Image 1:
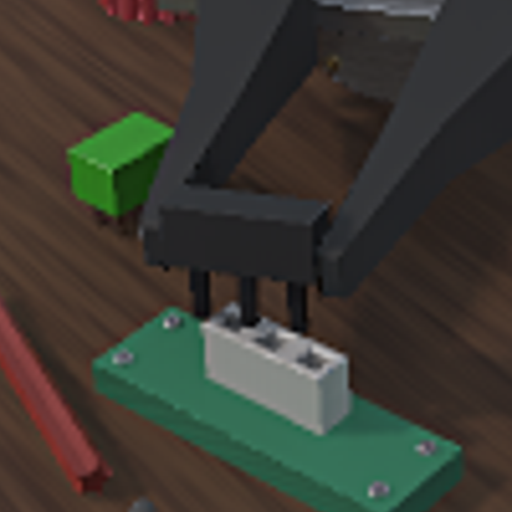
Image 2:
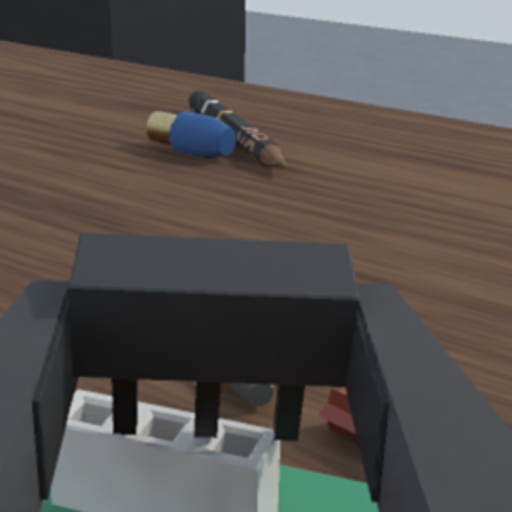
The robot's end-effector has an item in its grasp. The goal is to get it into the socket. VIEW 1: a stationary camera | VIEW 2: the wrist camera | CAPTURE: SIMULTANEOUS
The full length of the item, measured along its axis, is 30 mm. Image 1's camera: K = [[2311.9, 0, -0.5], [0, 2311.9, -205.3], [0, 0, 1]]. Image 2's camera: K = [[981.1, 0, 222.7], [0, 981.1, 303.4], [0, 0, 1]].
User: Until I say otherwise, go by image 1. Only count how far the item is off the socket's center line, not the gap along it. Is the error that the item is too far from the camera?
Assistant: Yes
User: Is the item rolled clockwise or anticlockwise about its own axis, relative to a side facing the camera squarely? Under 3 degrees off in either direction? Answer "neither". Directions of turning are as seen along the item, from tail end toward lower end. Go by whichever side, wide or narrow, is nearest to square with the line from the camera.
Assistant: Clockwise
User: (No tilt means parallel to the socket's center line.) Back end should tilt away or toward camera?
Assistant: toward
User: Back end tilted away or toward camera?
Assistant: away
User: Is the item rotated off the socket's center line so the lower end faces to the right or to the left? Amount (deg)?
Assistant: 1.6 degrees left
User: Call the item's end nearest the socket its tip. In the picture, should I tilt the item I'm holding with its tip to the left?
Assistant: No
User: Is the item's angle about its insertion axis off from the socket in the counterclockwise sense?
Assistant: Yes.
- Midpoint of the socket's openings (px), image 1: (273,339)
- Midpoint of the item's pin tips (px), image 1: (250,323)
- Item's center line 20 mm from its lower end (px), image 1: (246,243)
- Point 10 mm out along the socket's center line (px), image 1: (271,303)
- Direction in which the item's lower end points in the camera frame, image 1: [0.07, 0.97, 0.21]
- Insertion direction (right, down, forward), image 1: [0.11, 0.92, 0.39]
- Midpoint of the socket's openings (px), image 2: (162,425)
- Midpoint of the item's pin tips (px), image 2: (205,429)
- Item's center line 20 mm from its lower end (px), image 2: (211,323)
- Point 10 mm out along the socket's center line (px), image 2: (160,368)
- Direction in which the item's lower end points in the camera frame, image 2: [-0.05, 0.80, 0.59]
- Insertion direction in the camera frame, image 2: [-0.01, 0.90, 0.44]
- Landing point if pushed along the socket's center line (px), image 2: (205,435)
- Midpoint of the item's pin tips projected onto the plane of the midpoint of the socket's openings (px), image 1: (250,327)
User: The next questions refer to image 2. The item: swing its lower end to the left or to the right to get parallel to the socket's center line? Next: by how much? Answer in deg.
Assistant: 2.1 degrees right
